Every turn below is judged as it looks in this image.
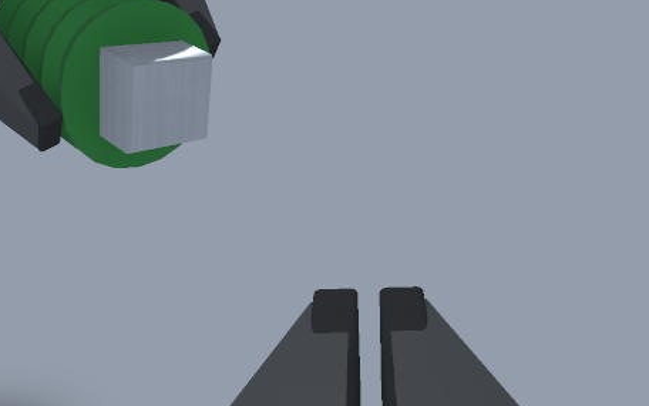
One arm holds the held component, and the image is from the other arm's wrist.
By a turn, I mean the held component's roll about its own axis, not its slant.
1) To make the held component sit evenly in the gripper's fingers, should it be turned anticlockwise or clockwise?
Anticlockwise
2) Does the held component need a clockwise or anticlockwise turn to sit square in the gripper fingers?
Anticlockwise
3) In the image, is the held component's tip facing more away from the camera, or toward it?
Toward
